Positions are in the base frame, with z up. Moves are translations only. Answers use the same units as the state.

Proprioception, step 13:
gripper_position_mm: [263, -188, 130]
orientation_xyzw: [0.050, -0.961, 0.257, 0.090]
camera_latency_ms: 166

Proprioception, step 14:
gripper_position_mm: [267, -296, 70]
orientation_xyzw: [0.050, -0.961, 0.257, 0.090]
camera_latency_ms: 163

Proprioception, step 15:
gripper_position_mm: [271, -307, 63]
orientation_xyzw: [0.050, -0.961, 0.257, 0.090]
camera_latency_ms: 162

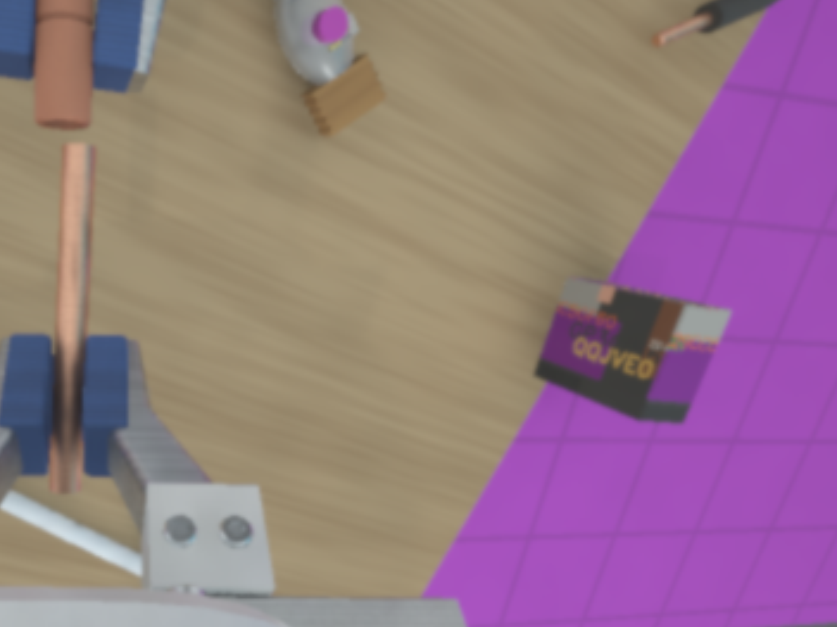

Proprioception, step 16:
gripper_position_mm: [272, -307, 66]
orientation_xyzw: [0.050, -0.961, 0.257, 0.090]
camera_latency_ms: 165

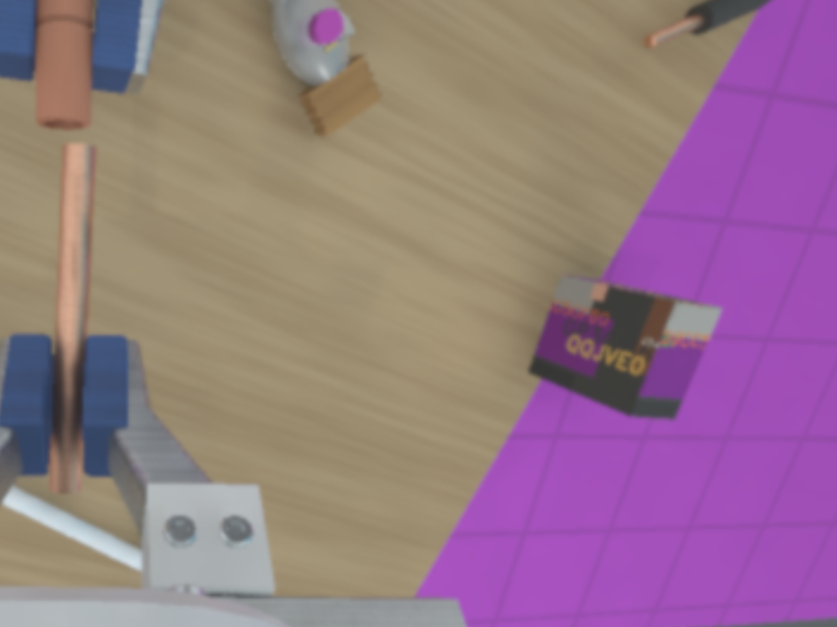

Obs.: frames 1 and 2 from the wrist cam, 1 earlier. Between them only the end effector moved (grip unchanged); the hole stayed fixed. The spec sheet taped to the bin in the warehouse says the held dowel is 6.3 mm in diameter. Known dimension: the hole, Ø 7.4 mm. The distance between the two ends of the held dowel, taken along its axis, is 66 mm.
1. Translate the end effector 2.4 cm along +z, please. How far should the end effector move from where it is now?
[0, 0, 24]
